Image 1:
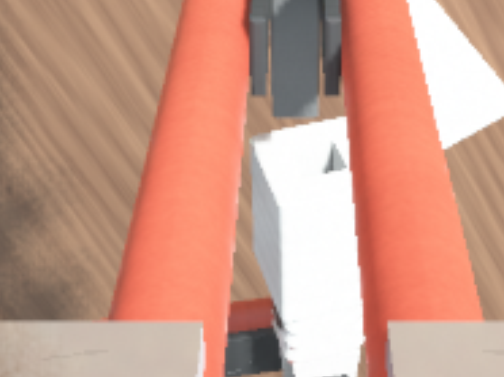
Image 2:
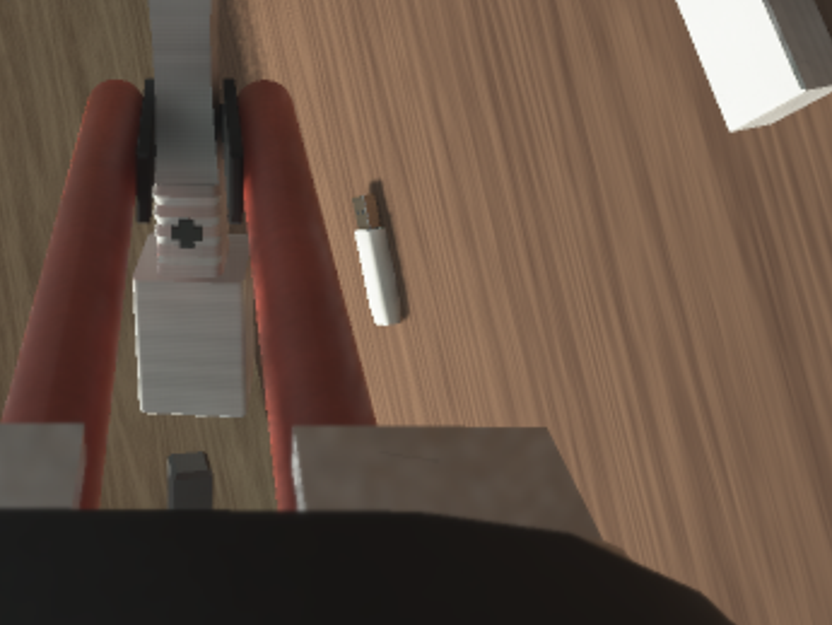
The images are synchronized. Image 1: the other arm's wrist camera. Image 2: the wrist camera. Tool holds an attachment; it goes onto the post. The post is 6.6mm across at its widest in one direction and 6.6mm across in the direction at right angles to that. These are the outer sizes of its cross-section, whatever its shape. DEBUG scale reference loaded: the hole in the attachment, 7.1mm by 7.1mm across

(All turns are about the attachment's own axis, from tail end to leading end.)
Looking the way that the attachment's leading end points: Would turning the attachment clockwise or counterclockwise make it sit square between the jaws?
counterclockwise

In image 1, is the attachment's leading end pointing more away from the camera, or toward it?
toward

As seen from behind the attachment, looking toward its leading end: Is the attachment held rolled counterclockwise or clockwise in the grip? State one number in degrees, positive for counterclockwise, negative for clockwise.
-7

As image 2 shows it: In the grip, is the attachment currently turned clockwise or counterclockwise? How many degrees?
clockwise, 7°

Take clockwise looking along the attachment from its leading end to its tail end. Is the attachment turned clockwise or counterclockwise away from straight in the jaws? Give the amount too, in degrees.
counterclockwise, 7°
